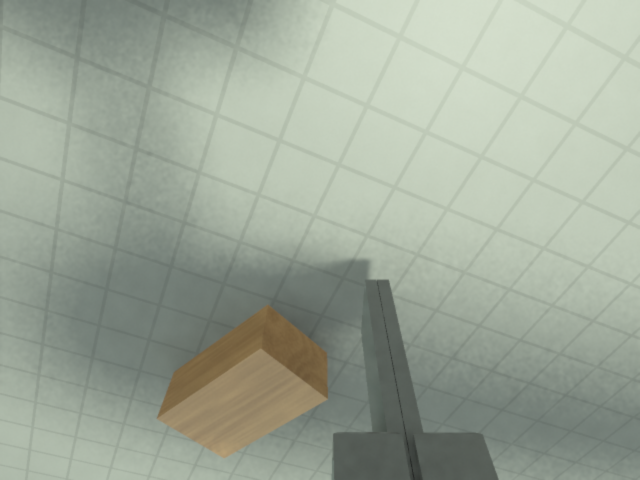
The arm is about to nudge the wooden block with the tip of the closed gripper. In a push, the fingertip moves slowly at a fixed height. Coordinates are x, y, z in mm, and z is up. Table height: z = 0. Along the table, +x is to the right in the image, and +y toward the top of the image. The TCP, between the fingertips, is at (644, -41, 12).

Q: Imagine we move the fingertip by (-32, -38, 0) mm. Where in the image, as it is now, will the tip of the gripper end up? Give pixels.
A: (280, 385)

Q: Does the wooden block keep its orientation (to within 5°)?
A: No.

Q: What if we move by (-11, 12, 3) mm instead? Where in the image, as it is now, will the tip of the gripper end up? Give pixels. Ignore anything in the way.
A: (342, 278)

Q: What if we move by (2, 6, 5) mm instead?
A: (383, 300)

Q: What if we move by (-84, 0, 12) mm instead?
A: (92, 331)
